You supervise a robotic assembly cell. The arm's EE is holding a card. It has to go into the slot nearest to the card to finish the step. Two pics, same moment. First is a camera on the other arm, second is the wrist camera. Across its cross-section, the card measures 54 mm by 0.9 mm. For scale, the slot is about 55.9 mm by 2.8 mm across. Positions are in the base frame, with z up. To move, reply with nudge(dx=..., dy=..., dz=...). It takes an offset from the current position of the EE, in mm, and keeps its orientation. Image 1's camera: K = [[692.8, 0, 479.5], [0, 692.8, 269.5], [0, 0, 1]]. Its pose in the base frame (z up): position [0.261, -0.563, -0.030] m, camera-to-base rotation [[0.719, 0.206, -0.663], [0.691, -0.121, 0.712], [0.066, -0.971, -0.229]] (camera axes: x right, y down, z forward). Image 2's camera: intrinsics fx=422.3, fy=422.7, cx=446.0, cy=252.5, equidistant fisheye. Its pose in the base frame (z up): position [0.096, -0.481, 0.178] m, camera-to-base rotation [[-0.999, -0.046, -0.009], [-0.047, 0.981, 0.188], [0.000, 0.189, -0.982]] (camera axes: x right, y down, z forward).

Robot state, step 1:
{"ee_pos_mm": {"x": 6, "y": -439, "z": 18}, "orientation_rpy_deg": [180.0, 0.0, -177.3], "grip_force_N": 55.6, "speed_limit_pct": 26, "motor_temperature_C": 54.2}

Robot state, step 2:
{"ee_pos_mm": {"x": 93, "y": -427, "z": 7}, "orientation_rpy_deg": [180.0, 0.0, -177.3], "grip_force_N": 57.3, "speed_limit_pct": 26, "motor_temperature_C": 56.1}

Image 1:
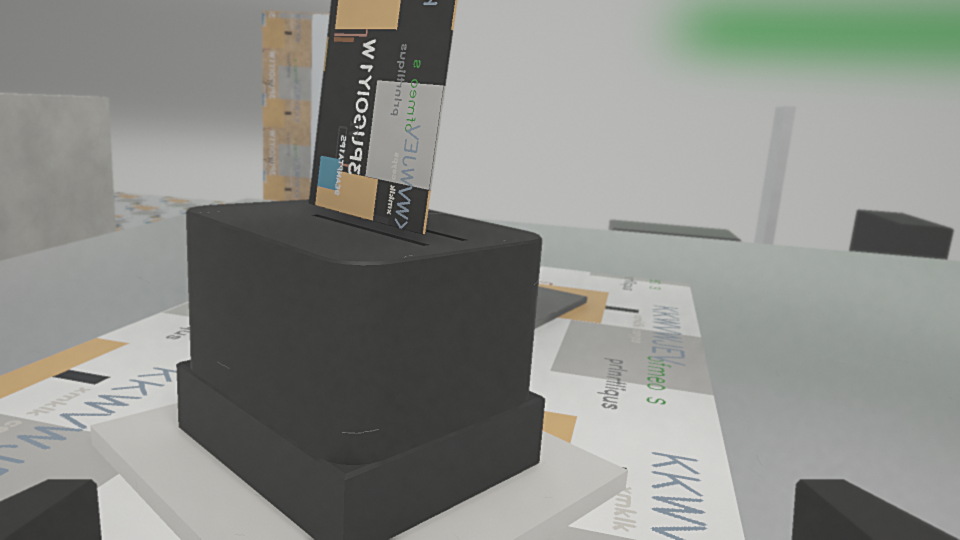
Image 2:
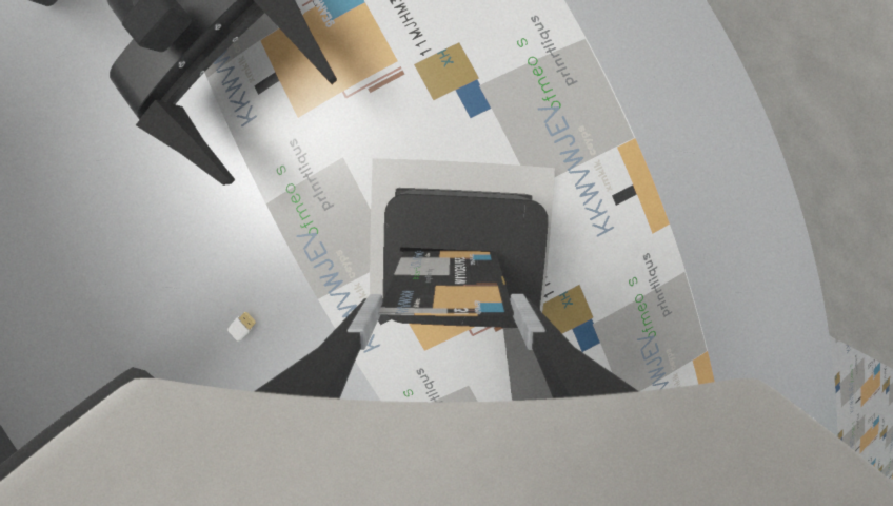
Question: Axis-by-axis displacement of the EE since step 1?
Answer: {"x": 87, "y": 12, "z": -11}
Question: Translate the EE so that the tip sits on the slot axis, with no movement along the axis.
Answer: nudge(dx=2, dy=0, dz=0)
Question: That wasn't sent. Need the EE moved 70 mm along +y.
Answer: nudge(dx=0, dy=70, dz=0)
